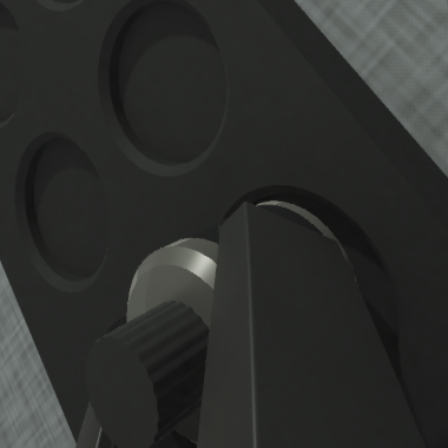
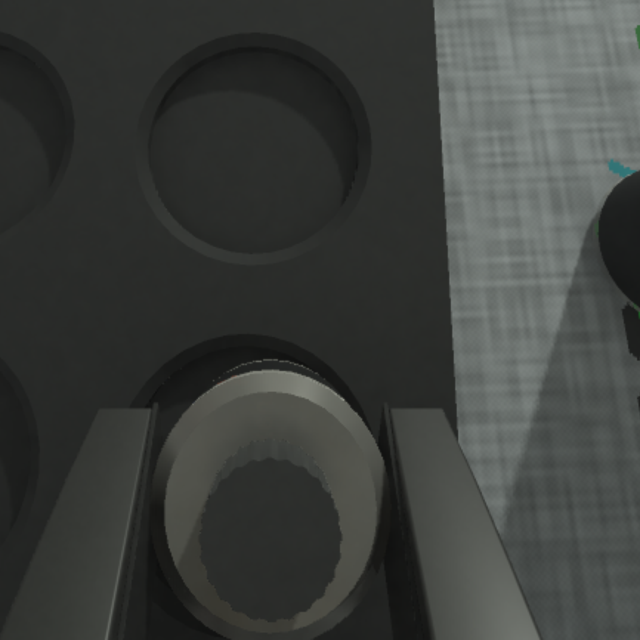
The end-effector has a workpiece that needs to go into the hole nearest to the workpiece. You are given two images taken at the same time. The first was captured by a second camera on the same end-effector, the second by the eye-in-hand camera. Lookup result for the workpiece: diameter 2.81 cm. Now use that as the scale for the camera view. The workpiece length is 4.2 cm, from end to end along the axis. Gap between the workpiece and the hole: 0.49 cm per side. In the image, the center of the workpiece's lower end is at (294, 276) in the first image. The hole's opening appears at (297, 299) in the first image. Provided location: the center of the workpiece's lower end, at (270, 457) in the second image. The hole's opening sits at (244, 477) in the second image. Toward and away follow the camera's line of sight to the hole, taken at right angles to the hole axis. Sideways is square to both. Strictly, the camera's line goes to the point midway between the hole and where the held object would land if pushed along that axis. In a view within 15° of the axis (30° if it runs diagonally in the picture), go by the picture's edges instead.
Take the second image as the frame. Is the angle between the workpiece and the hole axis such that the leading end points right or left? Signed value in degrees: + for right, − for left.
0

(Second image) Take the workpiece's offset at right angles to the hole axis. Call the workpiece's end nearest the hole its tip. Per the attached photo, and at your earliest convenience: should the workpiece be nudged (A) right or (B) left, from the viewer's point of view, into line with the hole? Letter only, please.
B

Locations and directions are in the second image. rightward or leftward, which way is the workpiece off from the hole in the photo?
rightward

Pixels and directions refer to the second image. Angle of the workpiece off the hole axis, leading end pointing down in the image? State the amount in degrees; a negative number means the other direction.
0

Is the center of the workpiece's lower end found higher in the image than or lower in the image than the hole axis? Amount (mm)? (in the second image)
higher, 3.1 mm
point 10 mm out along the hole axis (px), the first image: (267, 321)
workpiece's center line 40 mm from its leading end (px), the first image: (133, 385)
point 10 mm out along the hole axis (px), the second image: (242, 492)
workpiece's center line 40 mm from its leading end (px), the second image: (270, 530)
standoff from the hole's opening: 1.9 mm
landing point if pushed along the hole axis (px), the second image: (270, 455)
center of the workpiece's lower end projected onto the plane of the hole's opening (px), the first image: (299, 272)
